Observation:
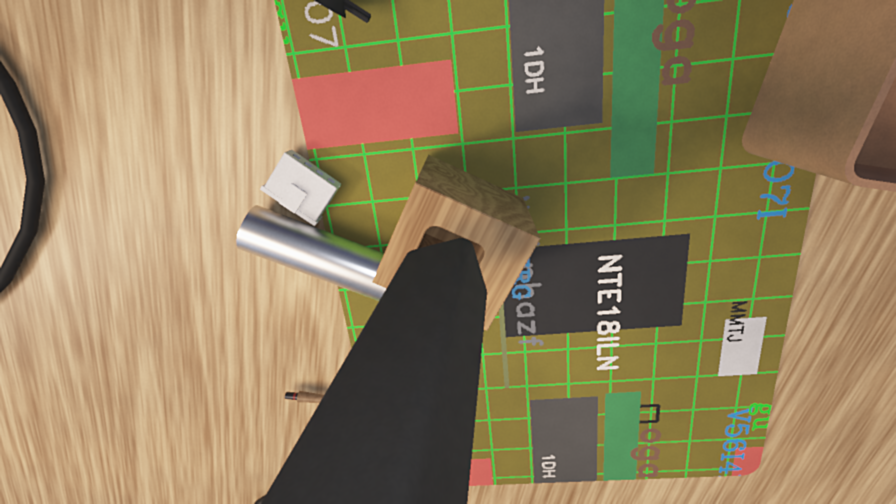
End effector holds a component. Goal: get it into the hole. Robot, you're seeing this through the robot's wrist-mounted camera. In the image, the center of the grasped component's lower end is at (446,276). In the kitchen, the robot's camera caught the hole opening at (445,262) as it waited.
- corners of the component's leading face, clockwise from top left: (401,252), (470,235), (490,299), (423,314)
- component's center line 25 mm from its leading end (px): (433,315)
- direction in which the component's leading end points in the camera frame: [0.13, -0.34, 0.93]
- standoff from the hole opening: 21.0 mm
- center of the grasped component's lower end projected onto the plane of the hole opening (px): (448,250)
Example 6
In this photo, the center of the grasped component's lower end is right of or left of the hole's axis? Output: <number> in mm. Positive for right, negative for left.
0.6
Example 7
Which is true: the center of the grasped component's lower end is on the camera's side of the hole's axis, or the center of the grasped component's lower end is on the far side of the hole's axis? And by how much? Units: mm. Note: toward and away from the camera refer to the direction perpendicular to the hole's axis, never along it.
camera's side, 4.7 mm
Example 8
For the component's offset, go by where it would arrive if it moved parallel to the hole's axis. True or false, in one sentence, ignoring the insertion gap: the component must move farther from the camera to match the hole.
True, it must move farther from the camera.
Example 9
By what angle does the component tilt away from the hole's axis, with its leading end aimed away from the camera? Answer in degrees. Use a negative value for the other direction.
1
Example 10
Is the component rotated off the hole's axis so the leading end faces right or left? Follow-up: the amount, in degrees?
right, 5 degrees
